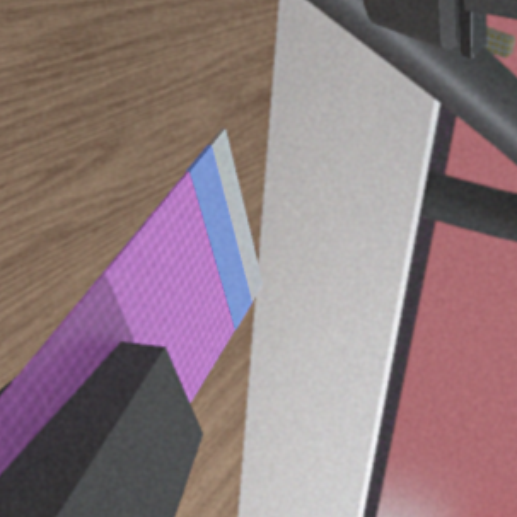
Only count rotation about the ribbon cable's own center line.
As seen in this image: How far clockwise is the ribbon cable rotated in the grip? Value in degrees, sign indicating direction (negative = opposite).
+3
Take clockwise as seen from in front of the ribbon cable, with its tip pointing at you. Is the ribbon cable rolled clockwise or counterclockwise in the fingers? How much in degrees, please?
3° counterclockwise
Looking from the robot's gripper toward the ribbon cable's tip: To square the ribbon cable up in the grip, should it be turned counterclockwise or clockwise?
Counterclockwise
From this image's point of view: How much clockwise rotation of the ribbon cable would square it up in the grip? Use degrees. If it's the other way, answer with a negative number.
-3
